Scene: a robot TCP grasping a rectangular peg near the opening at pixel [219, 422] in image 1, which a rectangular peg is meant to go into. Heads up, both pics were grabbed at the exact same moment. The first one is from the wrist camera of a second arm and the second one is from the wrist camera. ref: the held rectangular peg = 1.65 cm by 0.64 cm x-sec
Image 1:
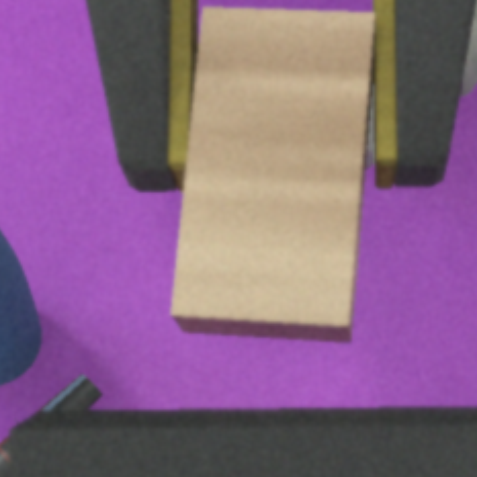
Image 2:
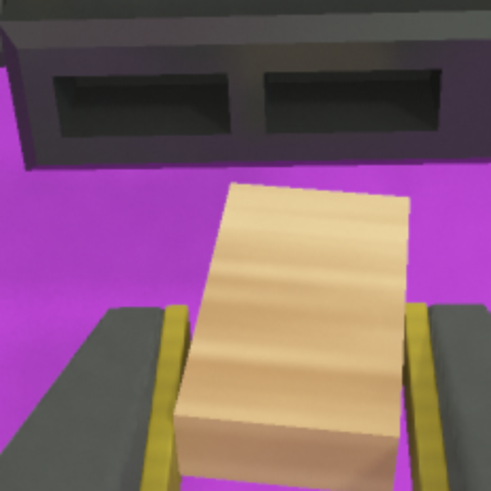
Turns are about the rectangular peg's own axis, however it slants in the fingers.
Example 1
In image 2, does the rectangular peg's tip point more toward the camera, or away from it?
Away

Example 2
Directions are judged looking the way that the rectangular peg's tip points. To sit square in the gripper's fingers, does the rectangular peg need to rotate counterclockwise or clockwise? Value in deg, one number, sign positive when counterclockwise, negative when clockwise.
3

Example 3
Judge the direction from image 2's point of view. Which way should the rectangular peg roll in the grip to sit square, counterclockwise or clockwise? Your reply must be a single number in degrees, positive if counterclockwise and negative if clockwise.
3
